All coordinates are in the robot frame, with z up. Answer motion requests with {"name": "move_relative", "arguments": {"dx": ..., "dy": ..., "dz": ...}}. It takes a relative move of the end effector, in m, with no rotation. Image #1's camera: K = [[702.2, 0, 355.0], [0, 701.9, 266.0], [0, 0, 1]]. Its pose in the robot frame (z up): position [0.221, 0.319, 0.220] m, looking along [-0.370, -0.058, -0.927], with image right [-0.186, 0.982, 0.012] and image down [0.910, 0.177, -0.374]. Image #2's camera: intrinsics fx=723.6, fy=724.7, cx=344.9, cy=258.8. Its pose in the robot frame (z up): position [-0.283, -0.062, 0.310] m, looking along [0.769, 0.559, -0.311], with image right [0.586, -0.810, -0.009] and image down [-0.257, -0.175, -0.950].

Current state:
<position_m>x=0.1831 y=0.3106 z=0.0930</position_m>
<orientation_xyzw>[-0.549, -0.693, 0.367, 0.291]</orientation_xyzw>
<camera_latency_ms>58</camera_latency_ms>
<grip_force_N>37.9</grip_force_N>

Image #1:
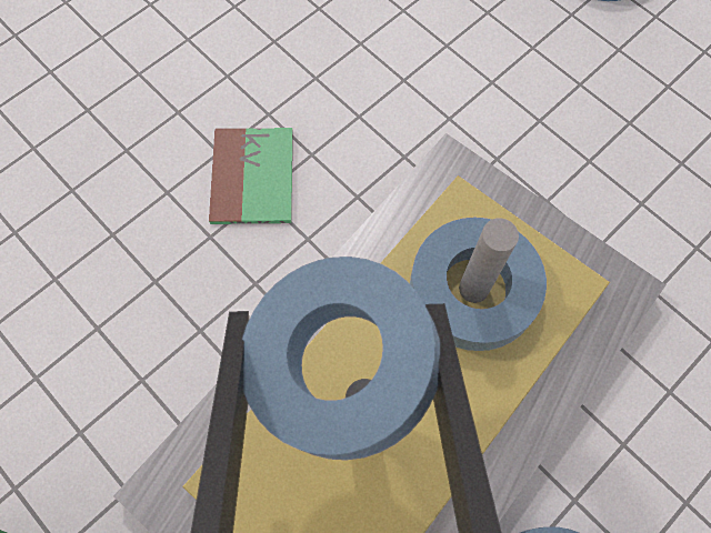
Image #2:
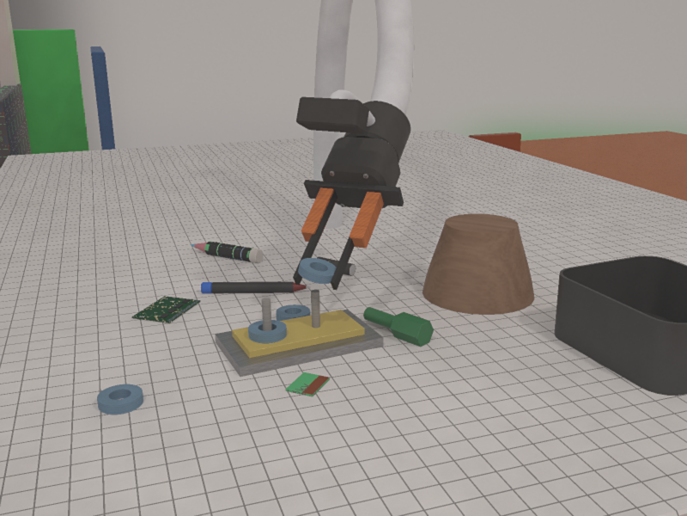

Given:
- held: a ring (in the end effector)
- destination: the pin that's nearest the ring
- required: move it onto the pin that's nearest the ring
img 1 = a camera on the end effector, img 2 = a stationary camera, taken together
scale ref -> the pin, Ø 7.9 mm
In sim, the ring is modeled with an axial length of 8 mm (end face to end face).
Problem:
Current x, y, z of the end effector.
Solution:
x=0.1831 y=0.3106 z=0.0930

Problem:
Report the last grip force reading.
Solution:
37.9 N
